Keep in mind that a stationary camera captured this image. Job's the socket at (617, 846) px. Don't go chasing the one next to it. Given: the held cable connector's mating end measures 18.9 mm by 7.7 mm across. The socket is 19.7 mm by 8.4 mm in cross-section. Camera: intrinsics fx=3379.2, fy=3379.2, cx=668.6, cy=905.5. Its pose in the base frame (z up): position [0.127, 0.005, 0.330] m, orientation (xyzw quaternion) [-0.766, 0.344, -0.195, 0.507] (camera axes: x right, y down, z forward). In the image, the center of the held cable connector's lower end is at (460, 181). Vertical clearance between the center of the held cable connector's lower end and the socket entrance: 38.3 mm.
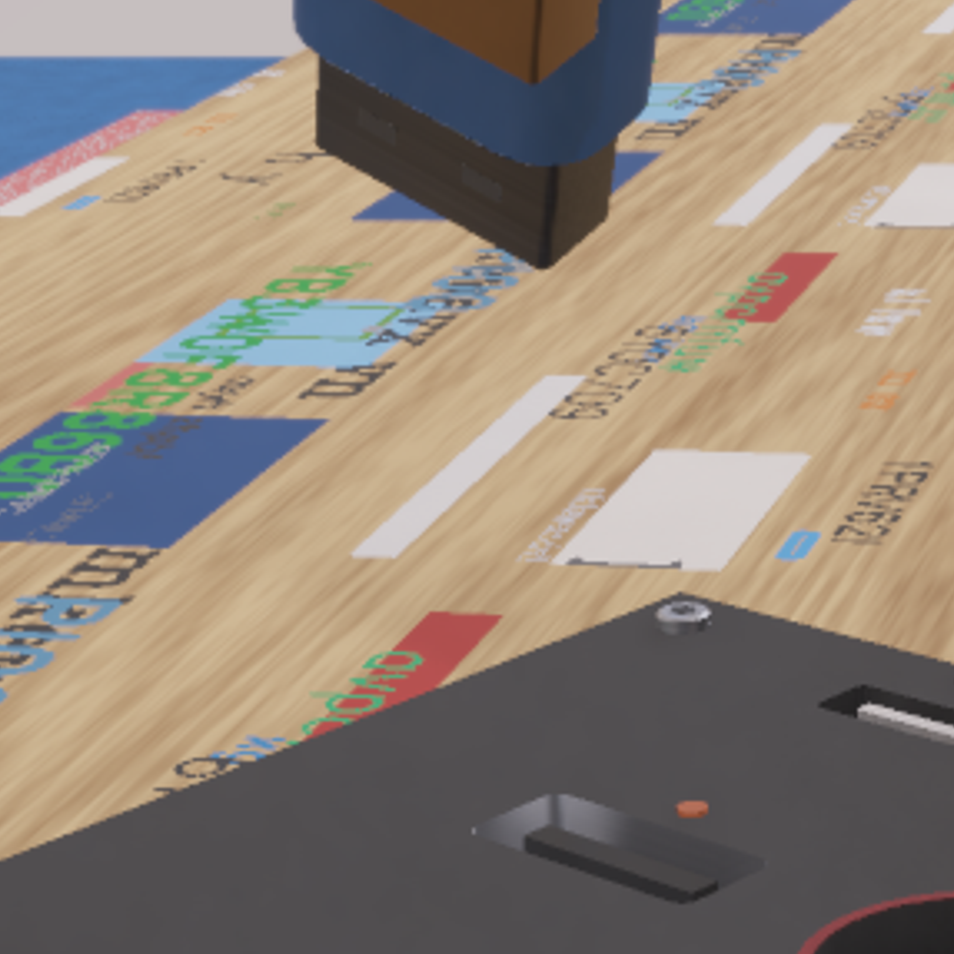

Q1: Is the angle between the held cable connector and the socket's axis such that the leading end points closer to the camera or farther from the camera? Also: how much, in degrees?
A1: 28° farther

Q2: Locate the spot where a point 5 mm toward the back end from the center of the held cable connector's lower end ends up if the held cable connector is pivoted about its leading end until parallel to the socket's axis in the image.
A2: (455, 104)

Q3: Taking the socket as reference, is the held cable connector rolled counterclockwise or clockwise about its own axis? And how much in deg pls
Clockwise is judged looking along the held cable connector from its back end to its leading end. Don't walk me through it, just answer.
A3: 10° counterclockwise

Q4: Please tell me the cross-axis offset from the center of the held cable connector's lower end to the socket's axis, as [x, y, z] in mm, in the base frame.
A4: [-9.9, -20.9, 0.0]

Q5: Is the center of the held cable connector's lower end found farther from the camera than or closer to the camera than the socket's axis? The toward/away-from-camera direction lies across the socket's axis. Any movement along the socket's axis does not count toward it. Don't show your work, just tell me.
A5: farther

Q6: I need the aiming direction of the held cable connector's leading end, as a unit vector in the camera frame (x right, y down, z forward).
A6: [-0.11, 0.61, 0.78]

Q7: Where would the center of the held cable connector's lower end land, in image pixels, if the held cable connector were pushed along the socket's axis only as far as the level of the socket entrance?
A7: (502, 729)

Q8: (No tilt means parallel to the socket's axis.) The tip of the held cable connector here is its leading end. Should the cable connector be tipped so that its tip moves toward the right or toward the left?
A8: Its tip should move toward the right.

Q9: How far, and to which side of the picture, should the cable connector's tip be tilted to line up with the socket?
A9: 7° to the right

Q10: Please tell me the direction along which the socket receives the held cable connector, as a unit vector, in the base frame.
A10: [0.00, 0.00, -1.00]

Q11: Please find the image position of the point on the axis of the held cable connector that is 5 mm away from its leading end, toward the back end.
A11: (465, 120)

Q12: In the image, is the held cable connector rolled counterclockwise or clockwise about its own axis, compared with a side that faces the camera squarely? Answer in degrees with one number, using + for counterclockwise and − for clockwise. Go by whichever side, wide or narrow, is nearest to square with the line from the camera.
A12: -34

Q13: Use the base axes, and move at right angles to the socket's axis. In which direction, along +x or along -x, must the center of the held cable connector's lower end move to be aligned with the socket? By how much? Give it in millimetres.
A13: 9.9 mm -x

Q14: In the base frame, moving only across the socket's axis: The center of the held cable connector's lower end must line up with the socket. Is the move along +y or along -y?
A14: -y
